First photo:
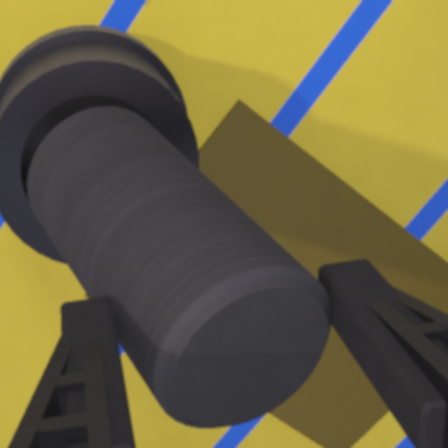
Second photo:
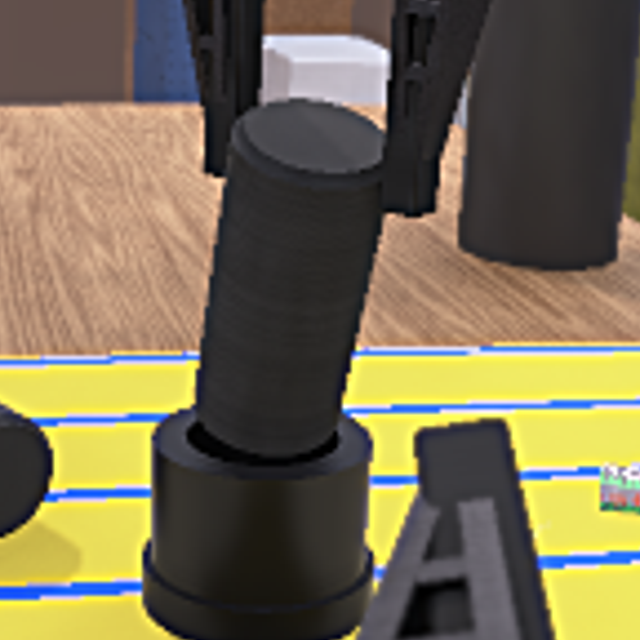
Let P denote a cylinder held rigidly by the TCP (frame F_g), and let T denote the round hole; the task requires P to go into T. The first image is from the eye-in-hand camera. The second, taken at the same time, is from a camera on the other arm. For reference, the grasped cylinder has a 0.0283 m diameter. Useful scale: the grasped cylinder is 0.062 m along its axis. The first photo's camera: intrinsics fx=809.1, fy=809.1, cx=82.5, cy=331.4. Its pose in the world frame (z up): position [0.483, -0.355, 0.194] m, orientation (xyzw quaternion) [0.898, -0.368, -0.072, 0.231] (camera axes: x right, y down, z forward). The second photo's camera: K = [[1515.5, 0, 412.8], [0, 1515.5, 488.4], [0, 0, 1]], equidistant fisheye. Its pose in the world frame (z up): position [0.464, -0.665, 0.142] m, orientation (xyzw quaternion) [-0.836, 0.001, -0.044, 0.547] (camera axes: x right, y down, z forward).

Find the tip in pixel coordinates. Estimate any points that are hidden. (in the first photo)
[93, 172]
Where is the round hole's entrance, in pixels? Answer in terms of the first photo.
[94, 170]
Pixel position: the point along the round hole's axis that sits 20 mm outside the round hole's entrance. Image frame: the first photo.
[100, 202]
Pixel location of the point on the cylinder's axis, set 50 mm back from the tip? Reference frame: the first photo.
[212, 313]
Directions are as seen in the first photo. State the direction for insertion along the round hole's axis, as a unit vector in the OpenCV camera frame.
[-0.04, -0.47, 0.88]
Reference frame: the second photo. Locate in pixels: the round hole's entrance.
[262, 436]
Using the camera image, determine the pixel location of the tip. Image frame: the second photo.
[265, 413]
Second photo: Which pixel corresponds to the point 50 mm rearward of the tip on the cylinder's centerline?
[305, 193]
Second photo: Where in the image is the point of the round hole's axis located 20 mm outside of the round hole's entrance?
[266, 337]
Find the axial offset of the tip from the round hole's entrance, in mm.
4.4 mm
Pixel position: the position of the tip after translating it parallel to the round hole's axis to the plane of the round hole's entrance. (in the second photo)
[264, 434]
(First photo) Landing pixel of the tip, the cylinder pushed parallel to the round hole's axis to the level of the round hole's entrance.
[91, 166]
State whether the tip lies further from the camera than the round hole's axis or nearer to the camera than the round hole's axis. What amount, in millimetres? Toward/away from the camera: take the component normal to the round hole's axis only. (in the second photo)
further, 0.9 mm
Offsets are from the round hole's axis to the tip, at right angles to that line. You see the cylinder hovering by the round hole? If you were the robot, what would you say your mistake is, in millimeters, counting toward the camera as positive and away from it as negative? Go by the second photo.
-0.9 mm
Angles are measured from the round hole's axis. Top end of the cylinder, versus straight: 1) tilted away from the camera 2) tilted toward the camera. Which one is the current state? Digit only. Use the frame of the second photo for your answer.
2
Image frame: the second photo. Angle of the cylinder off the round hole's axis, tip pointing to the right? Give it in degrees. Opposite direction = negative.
-6.1
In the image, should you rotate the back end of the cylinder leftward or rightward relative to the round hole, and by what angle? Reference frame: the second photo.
Leftward, 6.1°
